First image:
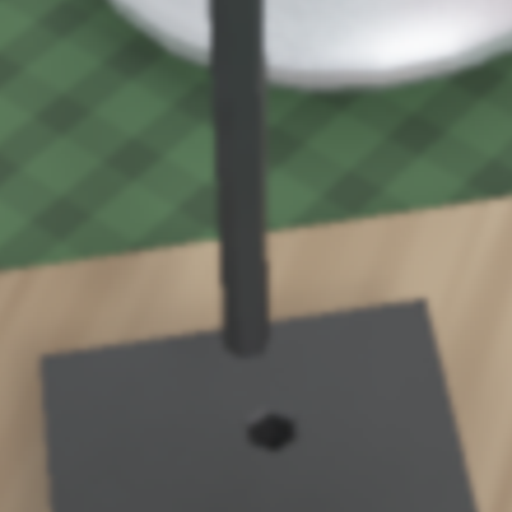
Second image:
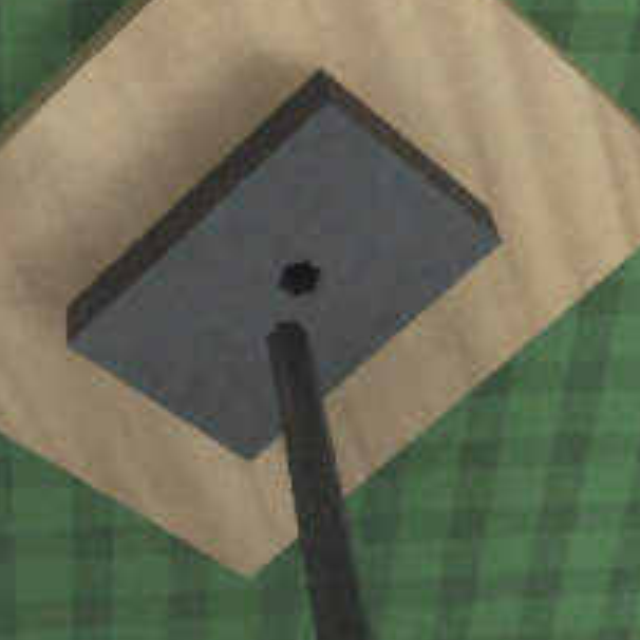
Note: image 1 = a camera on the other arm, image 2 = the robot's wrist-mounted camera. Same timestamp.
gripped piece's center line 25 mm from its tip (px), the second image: [311, 460]

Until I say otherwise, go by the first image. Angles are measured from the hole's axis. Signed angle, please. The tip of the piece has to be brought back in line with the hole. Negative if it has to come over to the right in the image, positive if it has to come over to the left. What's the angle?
-5.1°

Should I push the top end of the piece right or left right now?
Left
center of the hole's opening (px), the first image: [272, 428]
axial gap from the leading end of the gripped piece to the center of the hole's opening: 11.5 mm

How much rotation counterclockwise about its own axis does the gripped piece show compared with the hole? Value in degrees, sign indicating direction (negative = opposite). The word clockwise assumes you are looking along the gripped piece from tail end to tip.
-21.7
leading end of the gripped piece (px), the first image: [246, 345]

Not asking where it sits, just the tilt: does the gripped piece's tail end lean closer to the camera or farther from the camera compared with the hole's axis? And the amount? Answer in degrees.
6.9° farther

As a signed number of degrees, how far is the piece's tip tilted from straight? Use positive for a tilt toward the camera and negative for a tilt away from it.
+6.9°
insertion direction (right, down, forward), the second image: [-0.21, -0.55, 0.81]
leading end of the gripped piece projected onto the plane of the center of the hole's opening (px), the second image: [276, 277]
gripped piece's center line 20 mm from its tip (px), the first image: [241, 185]

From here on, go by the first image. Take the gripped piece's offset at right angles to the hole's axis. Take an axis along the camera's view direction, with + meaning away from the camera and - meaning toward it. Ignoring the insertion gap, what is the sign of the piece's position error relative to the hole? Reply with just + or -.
+
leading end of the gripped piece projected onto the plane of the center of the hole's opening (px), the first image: [256, 412]
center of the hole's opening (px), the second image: [300, 281]
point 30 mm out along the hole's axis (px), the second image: [335, 450]
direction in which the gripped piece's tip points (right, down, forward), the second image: [-0.19, -0.42, 0.89]
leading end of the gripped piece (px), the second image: [288, 337]

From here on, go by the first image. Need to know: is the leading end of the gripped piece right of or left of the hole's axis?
left

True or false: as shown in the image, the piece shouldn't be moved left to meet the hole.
True
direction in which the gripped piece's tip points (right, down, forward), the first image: [-0.04, 0.63, 0.78]
